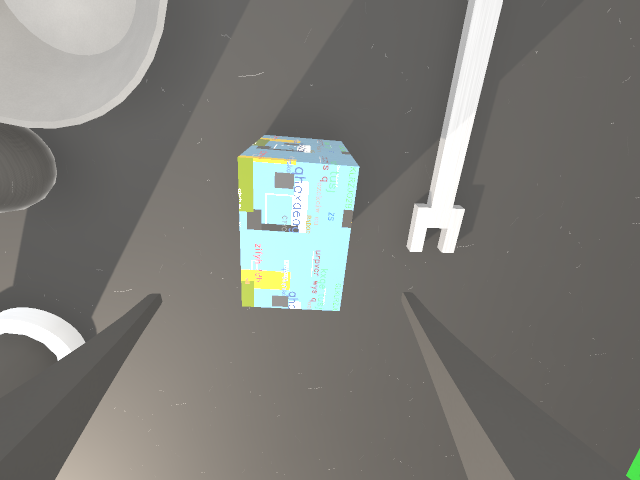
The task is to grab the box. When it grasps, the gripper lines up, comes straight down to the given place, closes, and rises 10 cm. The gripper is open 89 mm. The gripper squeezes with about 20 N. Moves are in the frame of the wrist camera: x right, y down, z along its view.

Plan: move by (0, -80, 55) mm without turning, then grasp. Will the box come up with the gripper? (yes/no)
no

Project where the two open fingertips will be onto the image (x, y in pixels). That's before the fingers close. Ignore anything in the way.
(213, 132) and (375, 134)

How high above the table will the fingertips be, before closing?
63 mm

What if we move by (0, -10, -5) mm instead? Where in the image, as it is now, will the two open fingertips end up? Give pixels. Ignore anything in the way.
(153, 272) and (405, 271)

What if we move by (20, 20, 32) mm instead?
(239, 327) and (426, 325)

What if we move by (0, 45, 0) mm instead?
(161, 419) and (401, 415)

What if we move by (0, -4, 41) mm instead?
(204, 274) and (380, 273)

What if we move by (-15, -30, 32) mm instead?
(165, 220) and (353, 221)

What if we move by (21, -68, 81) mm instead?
(261, 164) and (401, 166)

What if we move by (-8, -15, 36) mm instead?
(183, 251) and (366, 251)

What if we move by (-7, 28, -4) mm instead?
(135, 377) and (385, 374)
